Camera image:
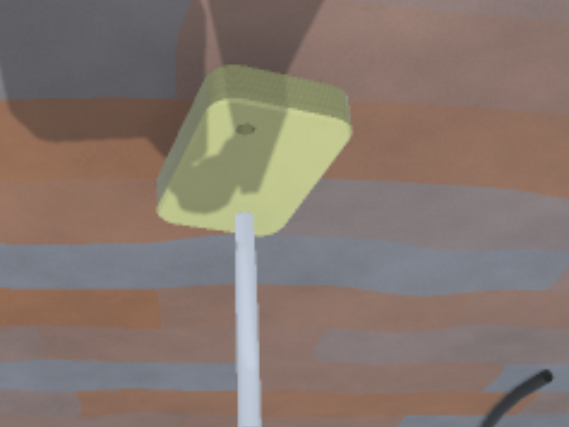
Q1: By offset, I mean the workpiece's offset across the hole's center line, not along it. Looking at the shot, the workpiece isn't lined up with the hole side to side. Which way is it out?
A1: Left
